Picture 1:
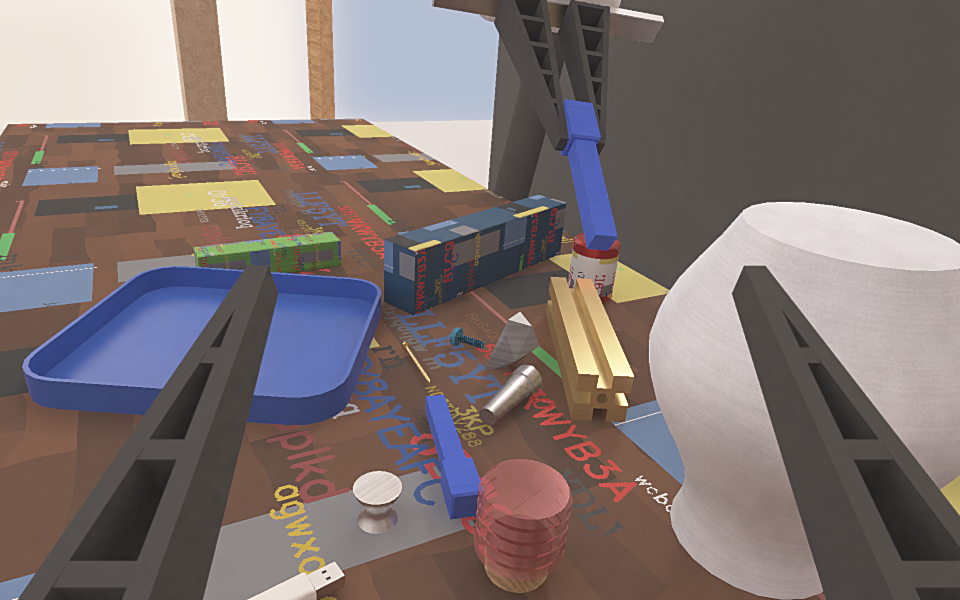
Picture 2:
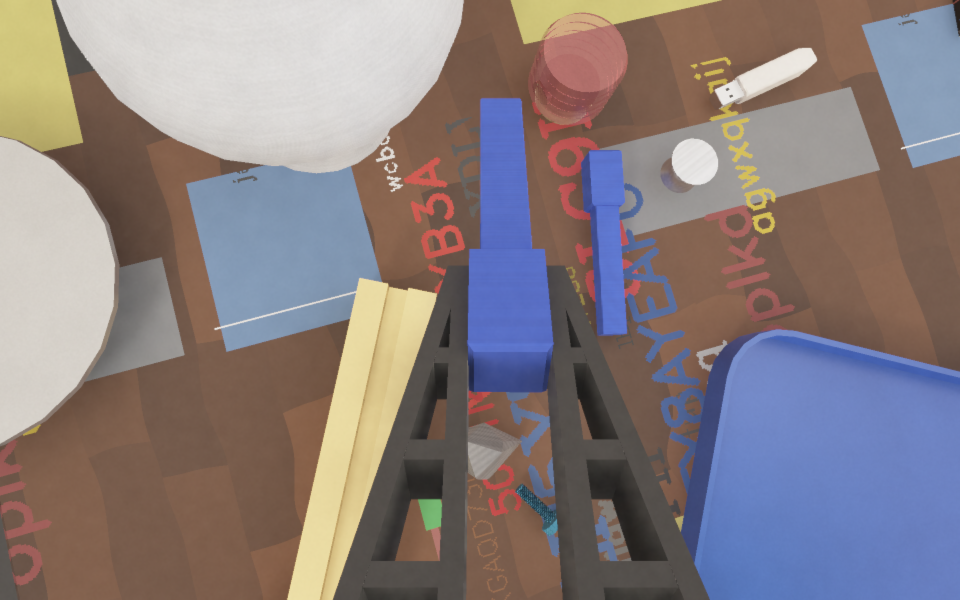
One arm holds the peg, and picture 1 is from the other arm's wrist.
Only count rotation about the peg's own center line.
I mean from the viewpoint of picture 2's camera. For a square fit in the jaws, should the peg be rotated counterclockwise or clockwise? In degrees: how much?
0°
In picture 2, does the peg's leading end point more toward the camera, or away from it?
Away
